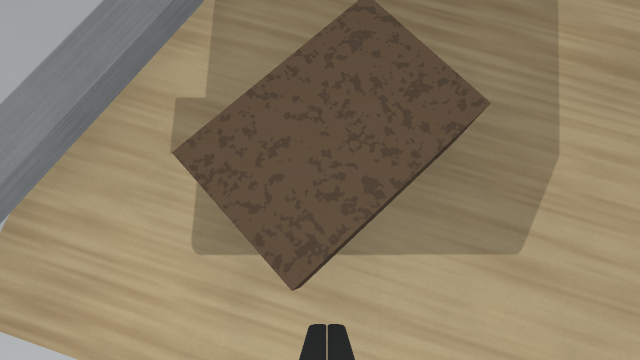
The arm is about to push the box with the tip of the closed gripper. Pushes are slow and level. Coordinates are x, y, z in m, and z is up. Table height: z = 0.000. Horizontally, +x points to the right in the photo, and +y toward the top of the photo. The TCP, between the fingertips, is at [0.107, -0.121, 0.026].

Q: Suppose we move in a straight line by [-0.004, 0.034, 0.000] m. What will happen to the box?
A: It slides, and turns clockwise by about 15° (seen from above).
